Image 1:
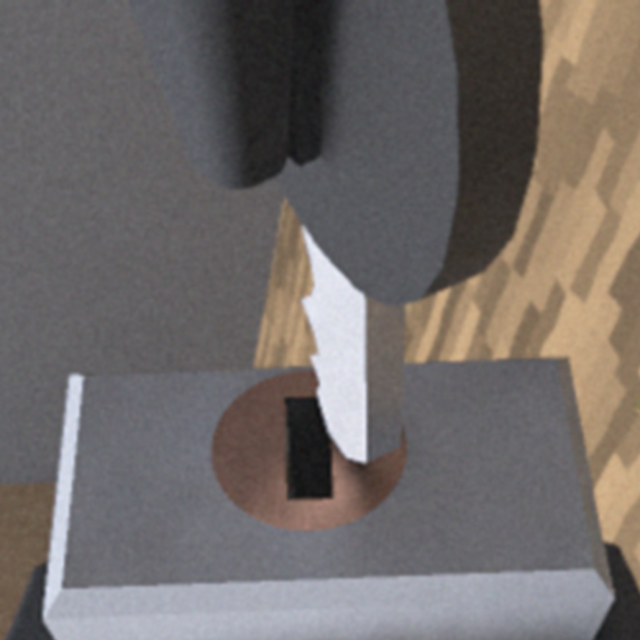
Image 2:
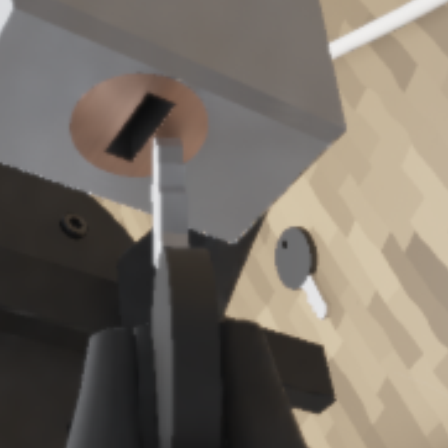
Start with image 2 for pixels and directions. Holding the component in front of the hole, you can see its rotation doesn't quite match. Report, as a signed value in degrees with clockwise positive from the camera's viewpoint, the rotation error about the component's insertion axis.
-26 degrees
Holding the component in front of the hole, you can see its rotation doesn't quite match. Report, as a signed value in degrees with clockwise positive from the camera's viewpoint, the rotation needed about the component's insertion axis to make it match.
+26 degrees
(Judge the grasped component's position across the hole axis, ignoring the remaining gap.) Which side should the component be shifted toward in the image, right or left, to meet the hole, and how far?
Left, 2.9 mm
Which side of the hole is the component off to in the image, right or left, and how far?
Right, 2.9 mm
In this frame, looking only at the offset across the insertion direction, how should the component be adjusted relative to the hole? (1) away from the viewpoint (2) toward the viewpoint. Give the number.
2
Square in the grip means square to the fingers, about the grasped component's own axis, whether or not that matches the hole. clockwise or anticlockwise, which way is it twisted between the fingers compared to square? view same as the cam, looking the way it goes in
clockwise
